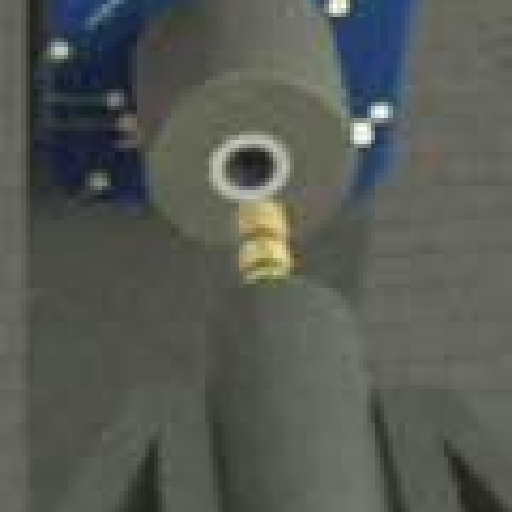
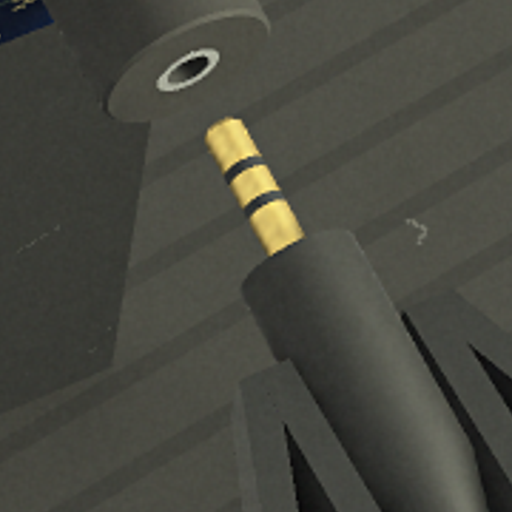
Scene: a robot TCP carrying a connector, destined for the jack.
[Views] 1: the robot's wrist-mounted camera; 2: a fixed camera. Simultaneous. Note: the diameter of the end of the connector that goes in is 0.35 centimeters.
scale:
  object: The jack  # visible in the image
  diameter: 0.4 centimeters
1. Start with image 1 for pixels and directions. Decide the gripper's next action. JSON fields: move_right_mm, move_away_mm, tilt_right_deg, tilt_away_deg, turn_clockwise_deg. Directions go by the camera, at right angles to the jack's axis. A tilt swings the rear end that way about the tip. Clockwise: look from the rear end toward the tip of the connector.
{"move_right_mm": 0.0, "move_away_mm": 0.0, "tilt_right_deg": 0, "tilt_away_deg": 0, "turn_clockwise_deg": 0}
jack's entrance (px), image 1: (249, 167)
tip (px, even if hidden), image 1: (256, 214)
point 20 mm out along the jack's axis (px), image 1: (275, 339)
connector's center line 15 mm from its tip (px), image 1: (275, 347)
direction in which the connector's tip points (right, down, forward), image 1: [0.01, -0.68, 0.74]
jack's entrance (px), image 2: (188, 69)
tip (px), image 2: (220, 126)
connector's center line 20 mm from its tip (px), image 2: (330, 326)
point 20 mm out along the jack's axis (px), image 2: (298, 265)
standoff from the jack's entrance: 0.59 cm
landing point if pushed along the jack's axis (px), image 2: (188, 69)
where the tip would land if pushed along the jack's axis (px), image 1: (249, 167)
